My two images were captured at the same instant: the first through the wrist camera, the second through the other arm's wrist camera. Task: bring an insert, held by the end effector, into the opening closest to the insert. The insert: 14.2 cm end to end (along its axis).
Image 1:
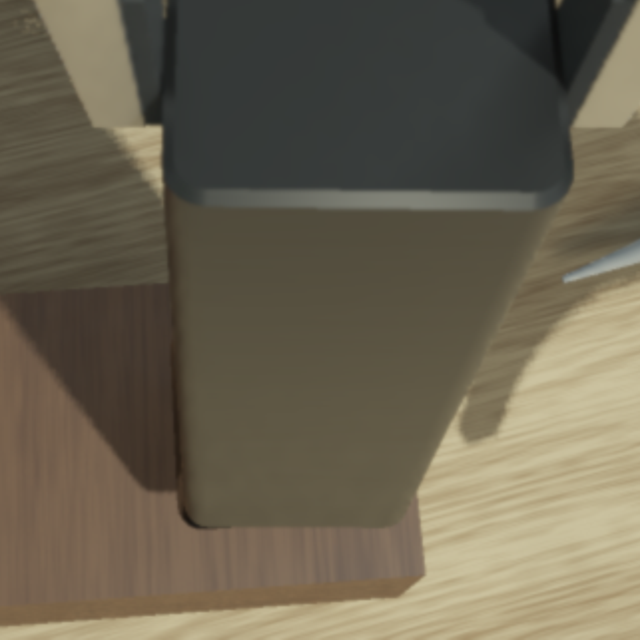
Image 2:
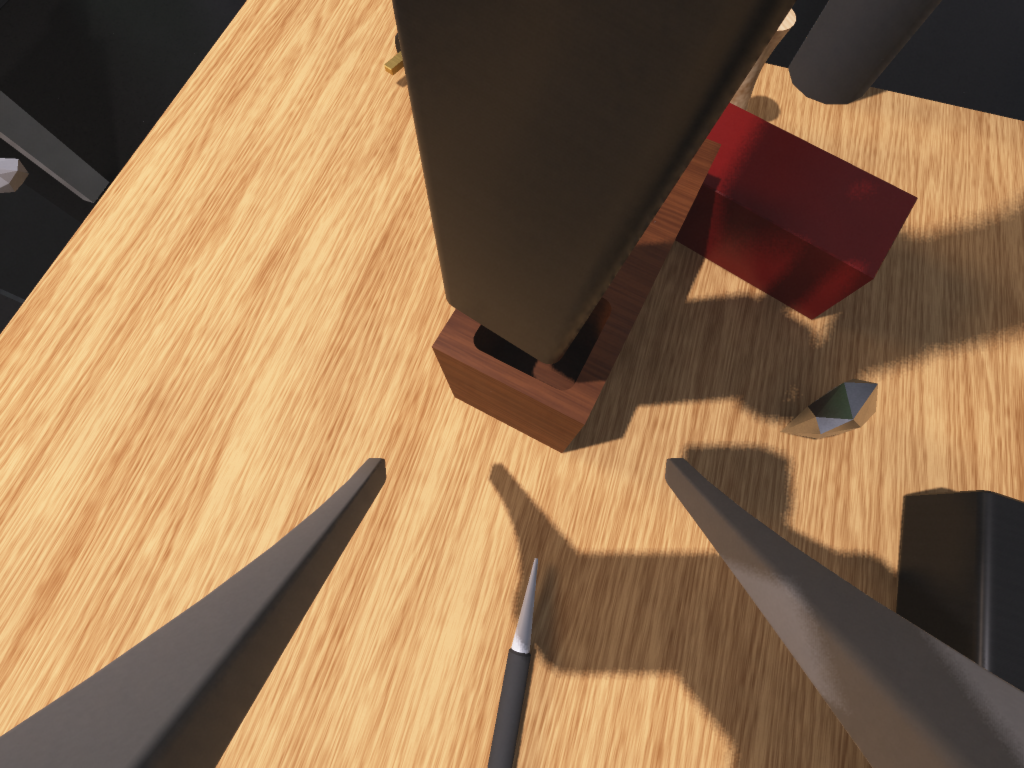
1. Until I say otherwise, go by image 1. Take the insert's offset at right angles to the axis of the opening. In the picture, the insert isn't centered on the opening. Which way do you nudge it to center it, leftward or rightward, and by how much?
Leftward, 3.6 mm
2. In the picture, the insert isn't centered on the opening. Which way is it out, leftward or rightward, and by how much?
Rightward, 3.6 mm
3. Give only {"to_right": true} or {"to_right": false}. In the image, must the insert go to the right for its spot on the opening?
{"to_right": false}
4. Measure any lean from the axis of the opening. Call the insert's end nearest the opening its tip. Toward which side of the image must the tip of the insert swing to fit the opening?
Right
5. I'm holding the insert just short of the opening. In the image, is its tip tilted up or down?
Down
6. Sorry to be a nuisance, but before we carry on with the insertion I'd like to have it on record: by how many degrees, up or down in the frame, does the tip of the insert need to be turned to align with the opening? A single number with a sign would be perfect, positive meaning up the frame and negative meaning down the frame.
+6°
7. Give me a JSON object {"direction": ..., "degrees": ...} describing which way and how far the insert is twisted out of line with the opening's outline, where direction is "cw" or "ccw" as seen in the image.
{"direction": "cw", "degrees": 4}
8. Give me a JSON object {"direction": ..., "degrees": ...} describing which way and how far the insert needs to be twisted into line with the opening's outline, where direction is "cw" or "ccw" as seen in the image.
{"direction": "ccw", "degrees": 4}
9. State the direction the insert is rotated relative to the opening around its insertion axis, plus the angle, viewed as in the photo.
clockwise, 4°
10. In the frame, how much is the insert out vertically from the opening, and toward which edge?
4.5 mm, toward the bottom edge
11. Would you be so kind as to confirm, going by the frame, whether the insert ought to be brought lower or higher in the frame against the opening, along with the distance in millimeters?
Higher, 4.5 mm
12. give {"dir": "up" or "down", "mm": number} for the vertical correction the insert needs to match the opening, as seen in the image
{"dir": "up", "mm": 4.5}
